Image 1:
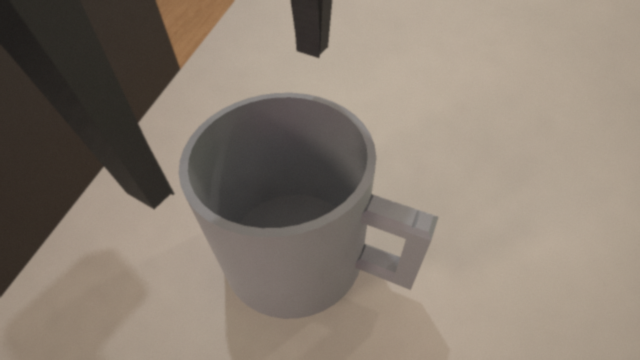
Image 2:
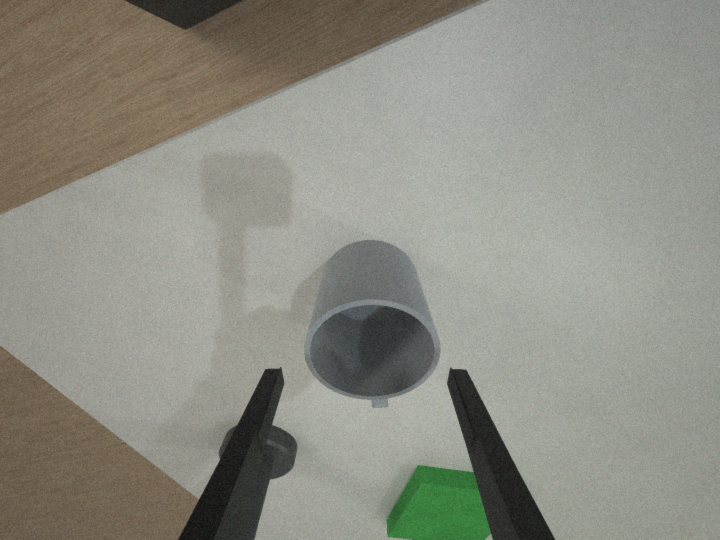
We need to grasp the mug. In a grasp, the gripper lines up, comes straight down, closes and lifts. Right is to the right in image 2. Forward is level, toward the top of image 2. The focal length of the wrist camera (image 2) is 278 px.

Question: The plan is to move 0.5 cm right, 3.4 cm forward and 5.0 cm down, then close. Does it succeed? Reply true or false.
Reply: false

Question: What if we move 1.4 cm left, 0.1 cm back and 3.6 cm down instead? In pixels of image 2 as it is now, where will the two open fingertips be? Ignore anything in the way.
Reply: [275, 328] and [409, 328]

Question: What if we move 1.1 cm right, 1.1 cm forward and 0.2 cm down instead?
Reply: [302, 355] and [472, 356]

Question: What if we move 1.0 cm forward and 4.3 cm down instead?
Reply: [298, 308] and [432, 308]

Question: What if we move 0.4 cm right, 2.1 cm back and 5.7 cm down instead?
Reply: [313, 331] and [428, 331]

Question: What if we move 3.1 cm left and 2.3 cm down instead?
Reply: [239, 342] and [383, 342]

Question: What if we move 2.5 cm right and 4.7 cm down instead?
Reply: [340, 317] and [468, 317]

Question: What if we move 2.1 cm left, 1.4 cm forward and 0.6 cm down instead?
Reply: [241, 344] and [407, 344]
